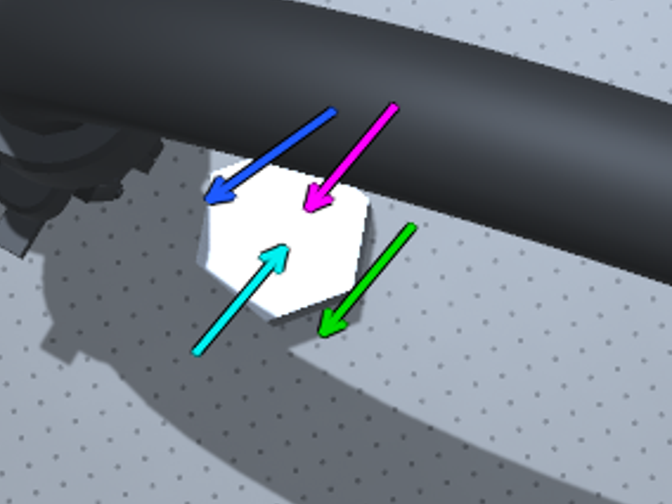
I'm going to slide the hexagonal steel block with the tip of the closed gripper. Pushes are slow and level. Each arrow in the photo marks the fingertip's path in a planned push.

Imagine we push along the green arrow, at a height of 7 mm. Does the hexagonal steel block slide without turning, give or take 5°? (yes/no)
no
